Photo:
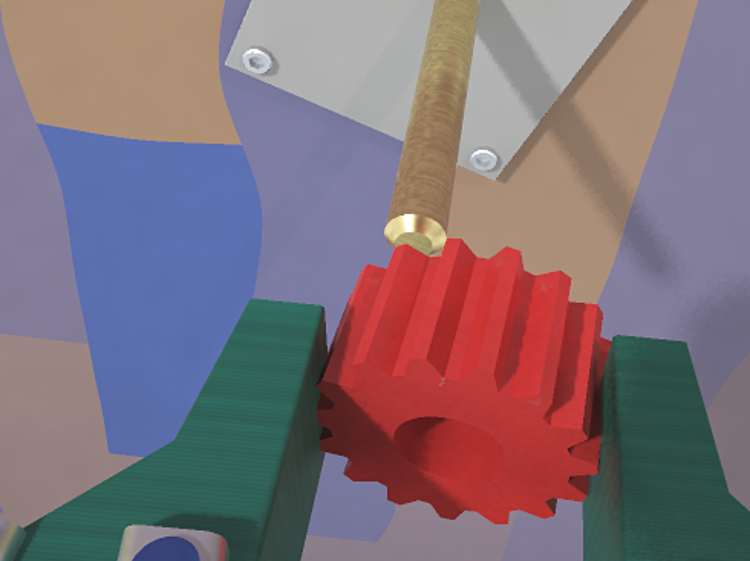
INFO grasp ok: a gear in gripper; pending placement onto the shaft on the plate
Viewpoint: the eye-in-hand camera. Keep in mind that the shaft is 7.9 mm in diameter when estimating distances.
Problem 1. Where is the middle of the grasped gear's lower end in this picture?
[478, 329]
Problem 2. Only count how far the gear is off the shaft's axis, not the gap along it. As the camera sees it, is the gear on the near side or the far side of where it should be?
the near side
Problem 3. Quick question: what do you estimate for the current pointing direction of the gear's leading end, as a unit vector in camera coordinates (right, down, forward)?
[0.17, -0.63, 0.76]
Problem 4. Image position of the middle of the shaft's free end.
[413, 244]
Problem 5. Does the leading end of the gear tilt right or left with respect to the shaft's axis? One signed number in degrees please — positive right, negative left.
7
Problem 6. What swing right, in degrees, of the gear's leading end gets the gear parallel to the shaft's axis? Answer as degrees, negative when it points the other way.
-7
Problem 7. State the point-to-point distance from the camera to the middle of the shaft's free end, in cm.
11.3 cm
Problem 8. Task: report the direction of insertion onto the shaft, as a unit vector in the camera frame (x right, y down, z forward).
[0.05, -0.64, 0.76]
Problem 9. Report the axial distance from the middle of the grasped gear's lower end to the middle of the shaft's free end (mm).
19.1 mm
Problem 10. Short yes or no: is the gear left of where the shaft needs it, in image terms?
No
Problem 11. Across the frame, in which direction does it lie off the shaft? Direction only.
right
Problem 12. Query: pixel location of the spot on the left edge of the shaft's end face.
[394, 242]
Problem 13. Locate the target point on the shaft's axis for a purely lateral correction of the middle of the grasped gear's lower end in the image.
[390, 375]
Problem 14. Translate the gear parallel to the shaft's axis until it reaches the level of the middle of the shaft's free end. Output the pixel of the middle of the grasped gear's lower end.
[491, 198]
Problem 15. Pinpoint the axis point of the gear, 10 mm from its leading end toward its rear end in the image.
[457, 416]
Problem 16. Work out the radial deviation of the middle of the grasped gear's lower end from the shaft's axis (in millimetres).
13.2 mm
